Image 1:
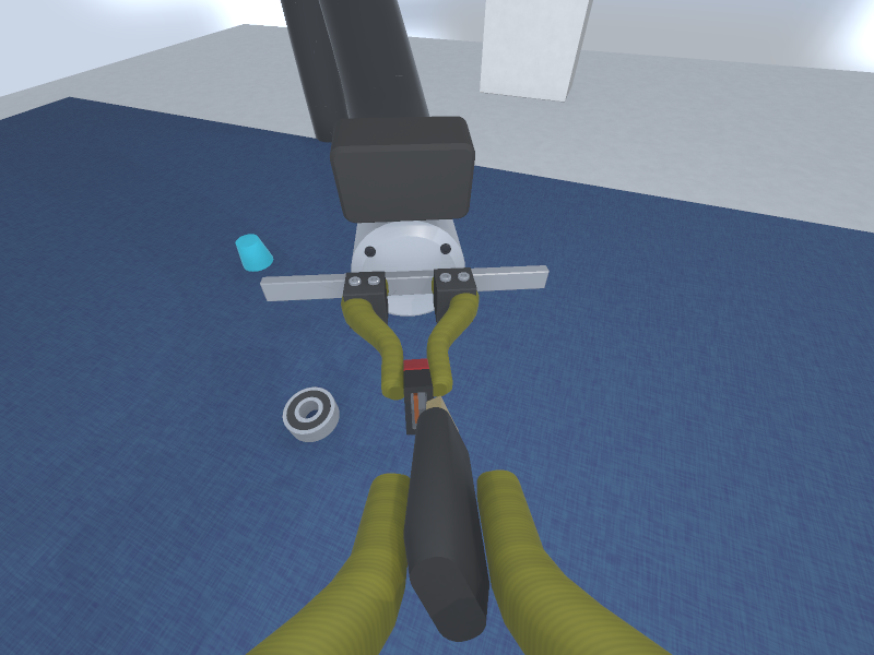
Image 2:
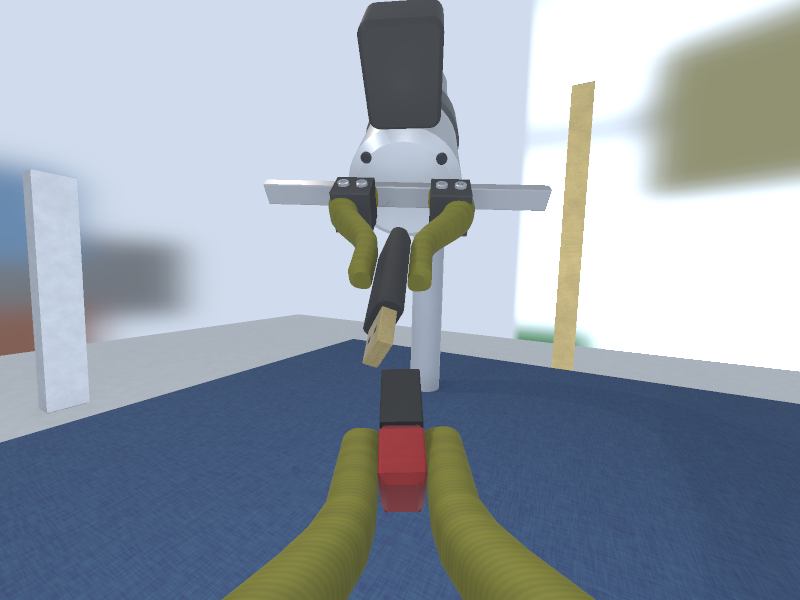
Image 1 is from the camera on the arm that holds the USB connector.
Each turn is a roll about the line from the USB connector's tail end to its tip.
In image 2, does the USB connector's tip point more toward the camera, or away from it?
Toward

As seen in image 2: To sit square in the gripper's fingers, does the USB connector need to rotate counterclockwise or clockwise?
Counterclockwise
